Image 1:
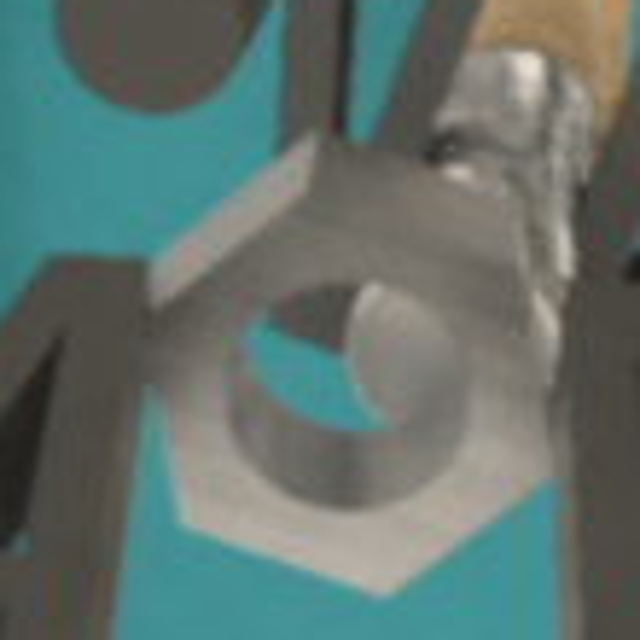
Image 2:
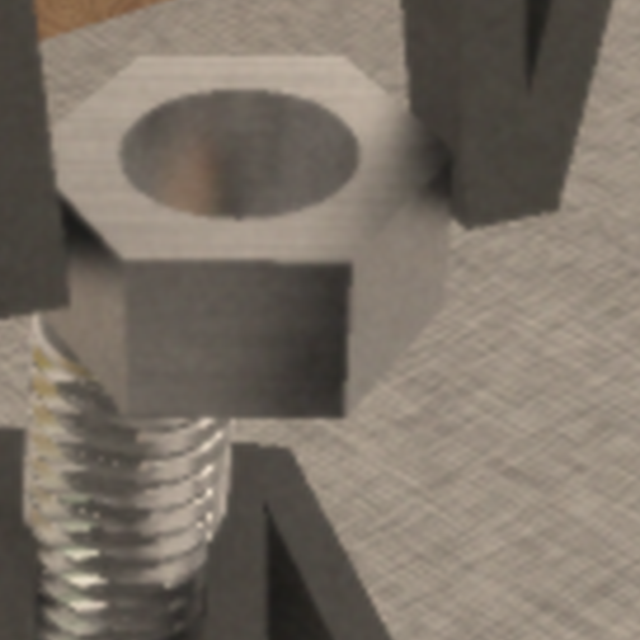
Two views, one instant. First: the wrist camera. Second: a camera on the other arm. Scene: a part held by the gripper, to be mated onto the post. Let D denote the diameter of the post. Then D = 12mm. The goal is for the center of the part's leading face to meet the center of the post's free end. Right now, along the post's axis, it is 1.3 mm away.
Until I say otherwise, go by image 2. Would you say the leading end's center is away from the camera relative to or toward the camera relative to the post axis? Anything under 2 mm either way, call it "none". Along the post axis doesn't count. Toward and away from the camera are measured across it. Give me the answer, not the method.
none
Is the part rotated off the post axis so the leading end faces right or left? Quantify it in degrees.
4° right
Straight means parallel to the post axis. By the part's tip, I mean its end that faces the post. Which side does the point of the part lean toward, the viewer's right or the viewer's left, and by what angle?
The viewer's right, 4°
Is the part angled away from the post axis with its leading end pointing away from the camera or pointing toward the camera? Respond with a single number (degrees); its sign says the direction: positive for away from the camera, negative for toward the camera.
2
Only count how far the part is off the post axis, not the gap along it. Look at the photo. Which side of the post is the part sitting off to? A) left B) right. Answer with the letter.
B
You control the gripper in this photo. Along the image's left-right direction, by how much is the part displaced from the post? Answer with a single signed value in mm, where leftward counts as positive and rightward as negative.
-5.4 mm
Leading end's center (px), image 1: (356, 323)
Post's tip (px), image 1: (451, 354)
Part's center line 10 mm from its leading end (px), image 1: (347, 397)
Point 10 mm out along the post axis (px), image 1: (433, 430)
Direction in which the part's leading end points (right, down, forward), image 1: [0.08, -0.35, 0.93]
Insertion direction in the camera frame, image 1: [0.16, -0.36, 0.92]
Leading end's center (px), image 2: (237, 310)
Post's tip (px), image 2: (136, 320)
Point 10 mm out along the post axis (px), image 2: (147, 164)
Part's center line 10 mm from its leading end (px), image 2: (238, 154)
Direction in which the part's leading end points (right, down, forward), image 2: [0.05, 0.76, 0.64]
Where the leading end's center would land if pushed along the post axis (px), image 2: (235, 329)
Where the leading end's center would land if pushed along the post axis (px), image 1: (358, 314)
